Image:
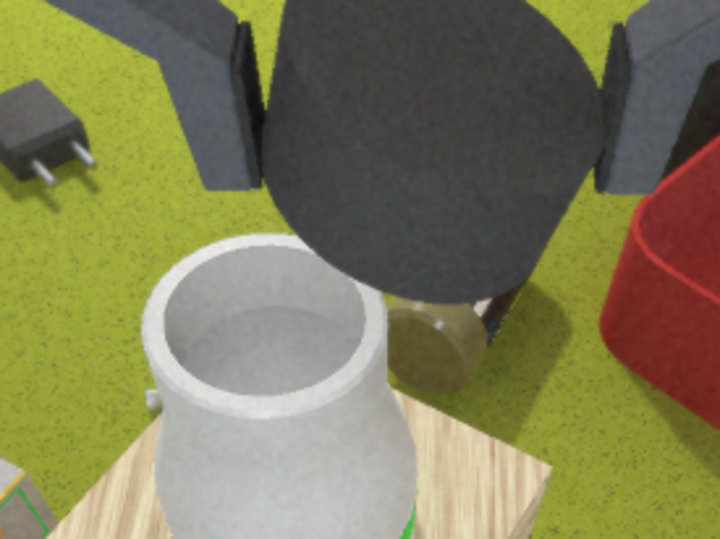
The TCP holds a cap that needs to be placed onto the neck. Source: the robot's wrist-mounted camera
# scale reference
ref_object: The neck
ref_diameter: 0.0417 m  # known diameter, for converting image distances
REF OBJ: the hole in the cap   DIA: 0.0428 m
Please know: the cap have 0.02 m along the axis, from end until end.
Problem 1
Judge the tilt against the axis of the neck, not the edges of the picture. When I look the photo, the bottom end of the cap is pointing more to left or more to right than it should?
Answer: left
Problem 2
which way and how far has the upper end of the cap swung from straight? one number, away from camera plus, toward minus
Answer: -3°
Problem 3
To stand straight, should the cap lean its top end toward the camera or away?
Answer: away
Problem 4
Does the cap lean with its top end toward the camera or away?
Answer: toward
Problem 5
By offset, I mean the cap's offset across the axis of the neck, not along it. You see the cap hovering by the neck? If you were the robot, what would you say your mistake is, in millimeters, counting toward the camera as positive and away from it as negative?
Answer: -6.9 mm
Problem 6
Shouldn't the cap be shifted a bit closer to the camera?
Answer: Yes
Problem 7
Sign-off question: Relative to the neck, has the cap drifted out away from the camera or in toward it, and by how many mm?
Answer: Out away from the camera, 6.9 mm
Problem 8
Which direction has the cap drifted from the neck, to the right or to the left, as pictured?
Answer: It has drifted to the right.
